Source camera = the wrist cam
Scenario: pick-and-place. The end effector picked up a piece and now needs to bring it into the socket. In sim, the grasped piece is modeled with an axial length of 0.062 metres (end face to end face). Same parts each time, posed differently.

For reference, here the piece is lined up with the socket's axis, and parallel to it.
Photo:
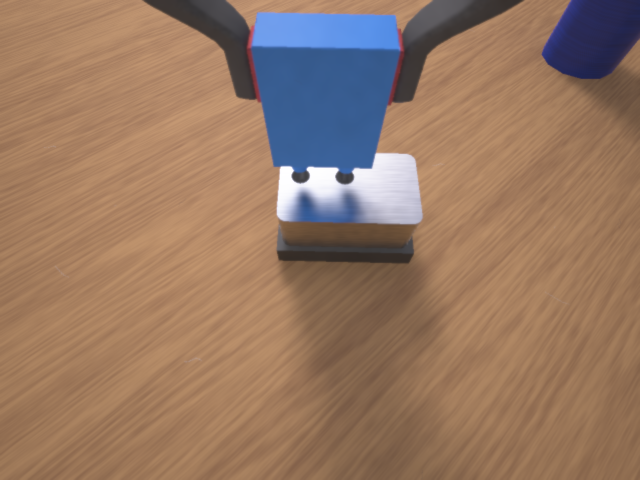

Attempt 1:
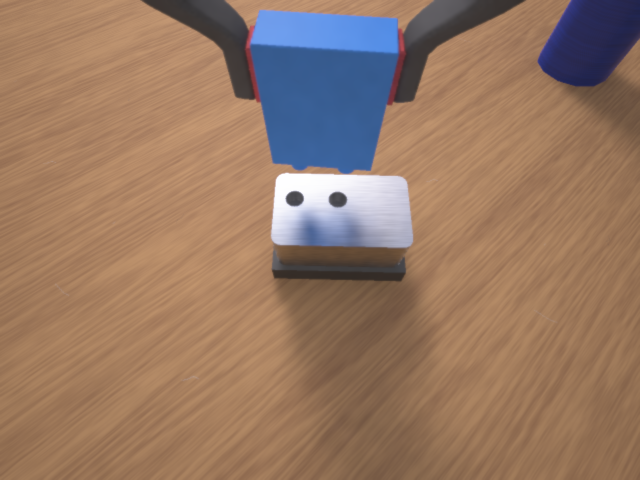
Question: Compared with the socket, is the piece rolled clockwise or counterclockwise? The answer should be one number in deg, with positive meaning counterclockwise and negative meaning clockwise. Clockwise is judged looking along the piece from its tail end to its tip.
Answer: -3.8

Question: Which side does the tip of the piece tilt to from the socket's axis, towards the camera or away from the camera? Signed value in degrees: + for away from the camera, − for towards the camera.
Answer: 0.0

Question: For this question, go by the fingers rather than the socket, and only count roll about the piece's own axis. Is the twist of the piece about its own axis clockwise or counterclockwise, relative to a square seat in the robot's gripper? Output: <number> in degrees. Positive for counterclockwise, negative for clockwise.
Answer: -3.8

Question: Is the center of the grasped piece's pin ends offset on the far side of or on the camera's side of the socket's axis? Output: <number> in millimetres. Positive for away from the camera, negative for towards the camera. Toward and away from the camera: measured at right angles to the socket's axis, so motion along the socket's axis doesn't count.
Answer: 9
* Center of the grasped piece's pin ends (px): (322, 165)
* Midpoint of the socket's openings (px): (316, 199)
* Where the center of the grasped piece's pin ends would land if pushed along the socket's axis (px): (322, 184)
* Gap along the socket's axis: 15 mm

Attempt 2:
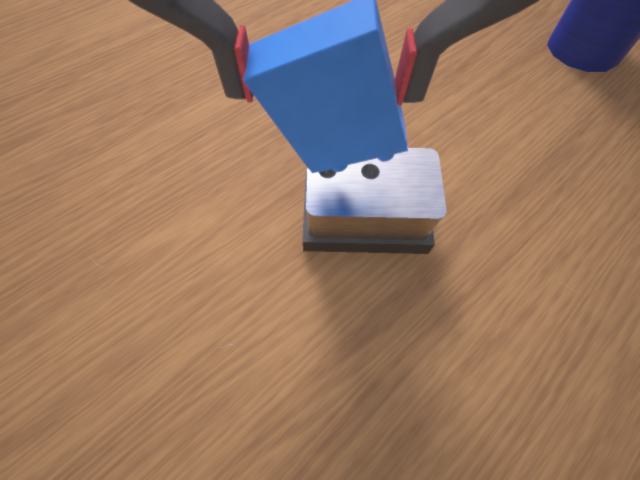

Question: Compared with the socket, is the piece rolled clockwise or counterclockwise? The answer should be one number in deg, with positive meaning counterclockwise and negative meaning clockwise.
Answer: 1.1

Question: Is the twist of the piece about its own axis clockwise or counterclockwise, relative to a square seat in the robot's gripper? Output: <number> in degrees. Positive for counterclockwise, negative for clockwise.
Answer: 0.9

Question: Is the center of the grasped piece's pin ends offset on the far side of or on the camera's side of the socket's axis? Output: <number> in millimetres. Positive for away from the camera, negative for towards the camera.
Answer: -2
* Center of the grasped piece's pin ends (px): (362, 160)
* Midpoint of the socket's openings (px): (348, 170)
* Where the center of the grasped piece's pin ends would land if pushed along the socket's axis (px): (359, 176)
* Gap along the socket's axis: 13 mm

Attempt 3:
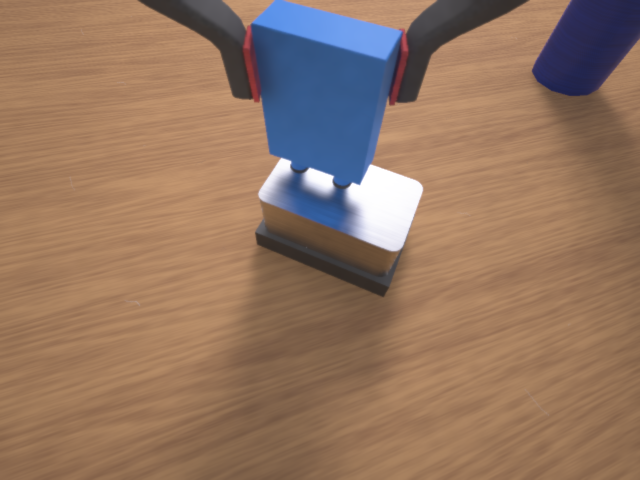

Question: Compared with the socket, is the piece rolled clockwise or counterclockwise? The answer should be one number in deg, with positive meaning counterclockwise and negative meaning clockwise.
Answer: 0.0

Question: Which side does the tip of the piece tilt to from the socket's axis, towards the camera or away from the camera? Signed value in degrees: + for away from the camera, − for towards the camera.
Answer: -0.2

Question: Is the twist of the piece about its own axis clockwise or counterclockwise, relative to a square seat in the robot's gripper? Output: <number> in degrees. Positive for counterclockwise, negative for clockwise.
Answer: -22.5

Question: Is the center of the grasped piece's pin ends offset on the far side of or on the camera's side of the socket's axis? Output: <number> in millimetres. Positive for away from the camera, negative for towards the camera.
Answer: 0
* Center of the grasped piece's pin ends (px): (320, 171)
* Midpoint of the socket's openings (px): (320, 173)
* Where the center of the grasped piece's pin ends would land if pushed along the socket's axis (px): (320, 173)
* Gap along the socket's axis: 1 mm

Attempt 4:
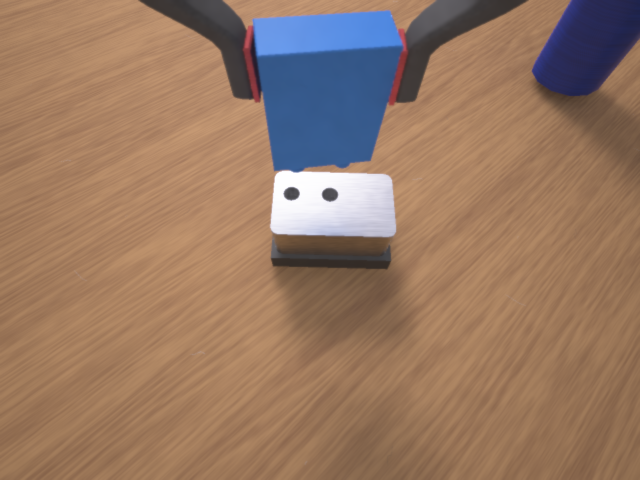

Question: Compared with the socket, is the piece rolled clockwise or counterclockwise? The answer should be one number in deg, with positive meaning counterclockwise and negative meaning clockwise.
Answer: 10.3

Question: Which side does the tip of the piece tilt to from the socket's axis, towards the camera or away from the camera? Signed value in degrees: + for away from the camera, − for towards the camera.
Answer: 1.5

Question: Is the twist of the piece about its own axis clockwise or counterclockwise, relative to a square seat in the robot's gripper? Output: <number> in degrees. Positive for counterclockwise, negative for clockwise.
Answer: 10.3

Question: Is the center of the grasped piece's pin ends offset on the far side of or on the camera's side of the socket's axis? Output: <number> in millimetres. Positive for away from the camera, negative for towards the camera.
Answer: -4
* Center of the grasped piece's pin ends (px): (319, 164)
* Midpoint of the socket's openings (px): (310, 194)
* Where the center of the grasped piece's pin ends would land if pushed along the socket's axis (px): (318, 199)
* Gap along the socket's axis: 31 mm

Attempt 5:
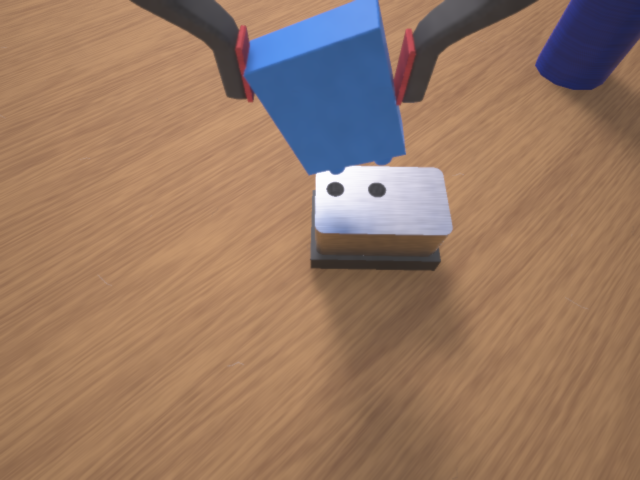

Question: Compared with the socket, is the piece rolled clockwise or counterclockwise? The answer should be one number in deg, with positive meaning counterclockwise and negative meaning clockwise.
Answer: -0.3

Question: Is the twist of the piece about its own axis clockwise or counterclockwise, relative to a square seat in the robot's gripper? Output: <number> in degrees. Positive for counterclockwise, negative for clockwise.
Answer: 0.0

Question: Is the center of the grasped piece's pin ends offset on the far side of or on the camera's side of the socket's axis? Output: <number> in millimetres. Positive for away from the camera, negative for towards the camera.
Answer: 0
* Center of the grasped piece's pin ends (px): (360, 163)
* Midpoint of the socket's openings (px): (356, 189)
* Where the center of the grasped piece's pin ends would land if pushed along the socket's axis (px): (355, 189)
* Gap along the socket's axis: 20 mm

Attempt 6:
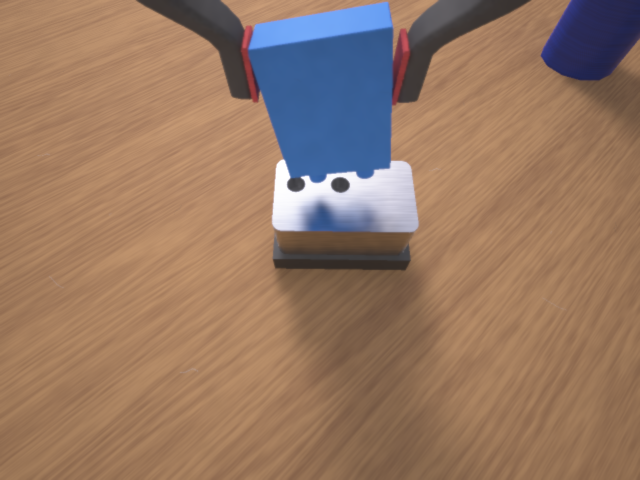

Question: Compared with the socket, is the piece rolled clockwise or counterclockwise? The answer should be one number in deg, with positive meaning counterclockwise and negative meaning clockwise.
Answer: -0.6

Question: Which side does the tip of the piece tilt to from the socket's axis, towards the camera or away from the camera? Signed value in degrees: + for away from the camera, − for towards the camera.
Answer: -7.6

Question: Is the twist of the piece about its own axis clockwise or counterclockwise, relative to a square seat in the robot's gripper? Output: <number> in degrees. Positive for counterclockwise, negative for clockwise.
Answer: -0.7

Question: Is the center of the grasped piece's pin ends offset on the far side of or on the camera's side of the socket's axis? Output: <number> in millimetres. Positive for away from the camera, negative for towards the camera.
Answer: -1
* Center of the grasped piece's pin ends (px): (341, 175)
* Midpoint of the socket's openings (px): (318, 184)
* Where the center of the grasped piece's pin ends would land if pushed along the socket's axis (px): (340, 187)
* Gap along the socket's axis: 9 mm

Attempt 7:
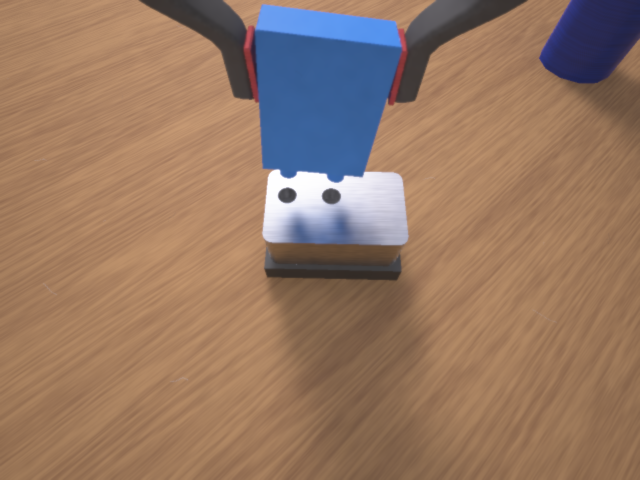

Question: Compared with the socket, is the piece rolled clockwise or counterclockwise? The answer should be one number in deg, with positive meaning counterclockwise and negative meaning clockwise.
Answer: 0.0

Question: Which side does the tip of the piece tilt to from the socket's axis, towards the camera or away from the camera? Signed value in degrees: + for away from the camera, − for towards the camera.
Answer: -7.6

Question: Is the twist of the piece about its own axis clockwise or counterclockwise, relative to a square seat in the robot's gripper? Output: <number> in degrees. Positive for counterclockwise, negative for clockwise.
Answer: 0.4

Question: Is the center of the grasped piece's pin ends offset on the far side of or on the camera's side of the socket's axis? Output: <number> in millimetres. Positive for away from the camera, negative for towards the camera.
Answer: 3
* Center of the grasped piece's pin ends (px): (311, 175)
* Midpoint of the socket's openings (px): (309, 195)
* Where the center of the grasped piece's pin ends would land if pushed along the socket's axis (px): (312, 189)
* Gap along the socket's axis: 12 mm
